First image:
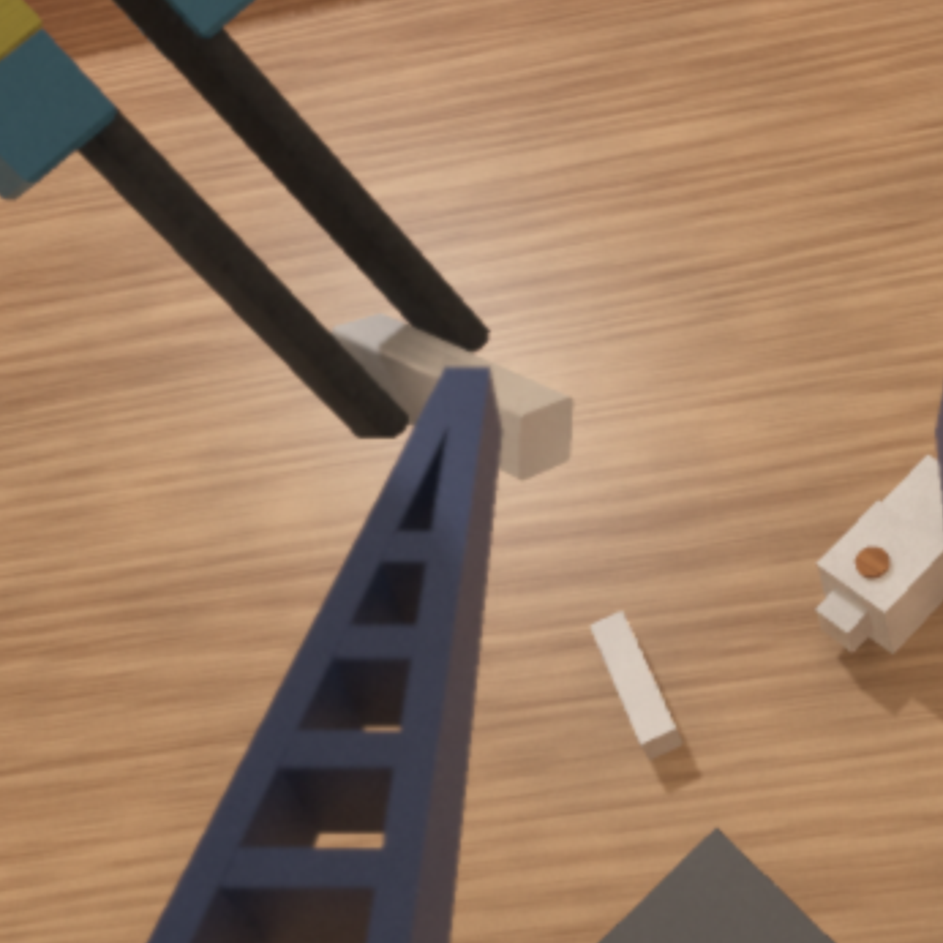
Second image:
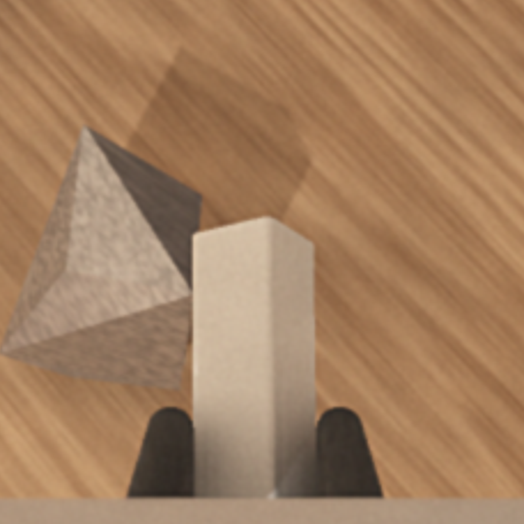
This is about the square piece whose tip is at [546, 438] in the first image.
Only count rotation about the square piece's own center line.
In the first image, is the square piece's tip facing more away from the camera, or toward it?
toward
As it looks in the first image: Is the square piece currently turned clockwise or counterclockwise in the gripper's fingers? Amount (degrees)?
clockwise, 31°
